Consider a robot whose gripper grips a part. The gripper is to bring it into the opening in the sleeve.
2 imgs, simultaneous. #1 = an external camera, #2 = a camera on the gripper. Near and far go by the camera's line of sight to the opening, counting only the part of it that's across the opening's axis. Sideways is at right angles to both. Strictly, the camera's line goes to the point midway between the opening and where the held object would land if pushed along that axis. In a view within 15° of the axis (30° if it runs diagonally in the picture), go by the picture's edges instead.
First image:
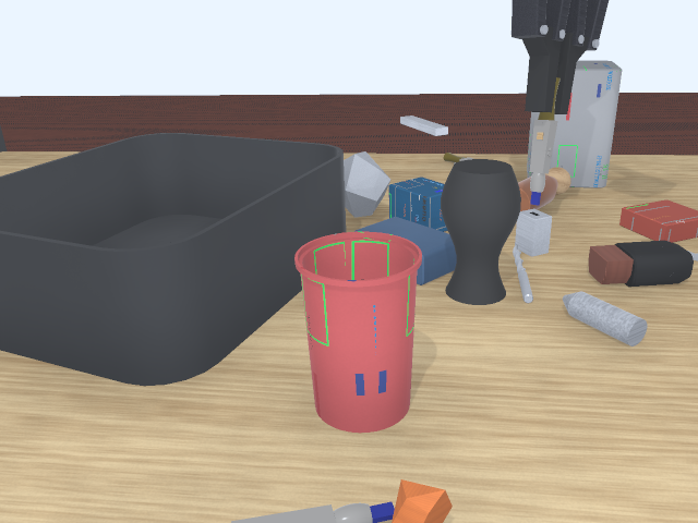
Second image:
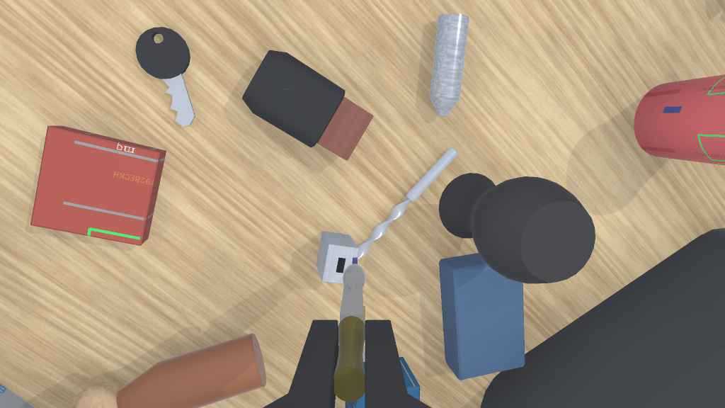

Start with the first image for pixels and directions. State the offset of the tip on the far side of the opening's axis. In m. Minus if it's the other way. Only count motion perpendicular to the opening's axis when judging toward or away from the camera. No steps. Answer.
-0.0052

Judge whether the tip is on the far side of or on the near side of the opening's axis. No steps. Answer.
Near side

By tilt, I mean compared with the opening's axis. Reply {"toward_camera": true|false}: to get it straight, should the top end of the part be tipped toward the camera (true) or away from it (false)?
{"toward_camera": true}

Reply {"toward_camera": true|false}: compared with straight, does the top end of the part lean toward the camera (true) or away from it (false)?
{"toward_camera": false}

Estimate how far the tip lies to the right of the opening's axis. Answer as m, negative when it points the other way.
-0.0004

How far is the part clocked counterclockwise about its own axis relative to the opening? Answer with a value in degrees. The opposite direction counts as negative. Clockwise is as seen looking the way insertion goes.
12

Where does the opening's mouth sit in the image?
(534, 213)

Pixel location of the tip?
(534, 204)

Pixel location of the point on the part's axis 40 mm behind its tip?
(544, 134)

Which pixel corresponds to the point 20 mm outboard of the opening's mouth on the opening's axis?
(537, 180)

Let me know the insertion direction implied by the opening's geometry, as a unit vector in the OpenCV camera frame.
[0.02, 0.91, 0.41]

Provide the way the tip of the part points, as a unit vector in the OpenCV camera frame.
[-0.08, 0.98, 0.20]

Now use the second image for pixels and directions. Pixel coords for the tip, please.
(355, 263)

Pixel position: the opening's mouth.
(340, 265)

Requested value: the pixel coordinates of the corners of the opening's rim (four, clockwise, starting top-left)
(339, 258), (345, 258), (342, 272), (336, 271)

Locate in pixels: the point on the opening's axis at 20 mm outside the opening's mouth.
(349, 282)

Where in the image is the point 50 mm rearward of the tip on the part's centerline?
(351, 336)

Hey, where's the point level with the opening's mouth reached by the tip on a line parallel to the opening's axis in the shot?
(351, 257)

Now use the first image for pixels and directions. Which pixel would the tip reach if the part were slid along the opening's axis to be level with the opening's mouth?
(533, 216)

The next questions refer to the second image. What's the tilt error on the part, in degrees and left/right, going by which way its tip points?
13° right

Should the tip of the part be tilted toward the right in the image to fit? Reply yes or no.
no
